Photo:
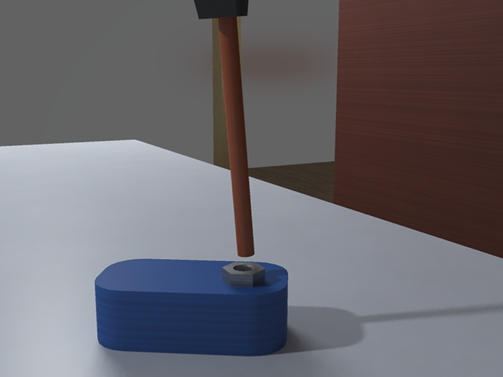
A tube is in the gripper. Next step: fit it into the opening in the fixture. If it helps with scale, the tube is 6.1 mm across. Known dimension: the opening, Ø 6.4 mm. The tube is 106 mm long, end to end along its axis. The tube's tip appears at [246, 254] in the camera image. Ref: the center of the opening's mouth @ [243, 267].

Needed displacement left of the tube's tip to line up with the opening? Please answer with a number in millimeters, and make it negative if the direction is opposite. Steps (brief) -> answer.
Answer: Tip at [246, 254], opening at [243, 267]
Gap along the axis ≈ 3.3 mm
Pushed straight in, it lands at [246, 262]
Its miss has a component of 2.5 px right
Scale that way ≈ 2.88 px/mm
Offset = 2.5 / 2.88 = 0.9 mm
Answer: 0.9
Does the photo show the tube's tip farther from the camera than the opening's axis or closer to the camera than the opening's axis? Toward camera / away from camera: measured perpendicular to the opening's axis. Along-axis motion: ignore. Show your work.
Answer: Tip at [246, 254], opening at [243, 267]
Gap along the axis ≈ 3.3 mm
Pushed straight in, it lands at [246, 262]
Its miss has a component of 5.1 px farther from the camera
Scale that way ≈ 0.91 px/mm
Offset = 5.1 / 0.91 = 5.6 mm
Answer: farther
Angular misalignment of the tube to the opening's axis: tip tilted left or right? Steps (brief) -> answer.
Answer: Tip at [246, 254]
50 mm back along its center line: [234, 112]
If it were straight, that would be at [246, 110]
The difference has a component of 11.3 px left
At about 3.02 px/mm, that's 11.3 / 3.02 = 3.7 mm
Its top leans asin(3.7 / 50) = 4° that way, so its tip points right
Answer: right
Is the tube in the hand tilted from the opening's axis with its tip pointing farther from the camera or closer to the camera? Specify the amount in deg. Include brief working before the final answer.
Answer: If it were straight, the tube would be seen about 73° from end-on
It's seen about 68° from end-on
Its top leans 73 - 68 = 5° closer to the camera, so its tip points farther from the camera
Answer: 5 deg farther
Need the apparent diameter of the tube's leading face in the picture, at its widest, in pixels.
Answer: 17
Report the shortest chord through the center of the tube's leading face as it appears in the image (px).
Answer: 7
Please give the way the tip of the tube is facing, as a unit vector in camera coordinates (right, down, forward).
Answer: [0.07, 0.96, 0.27]
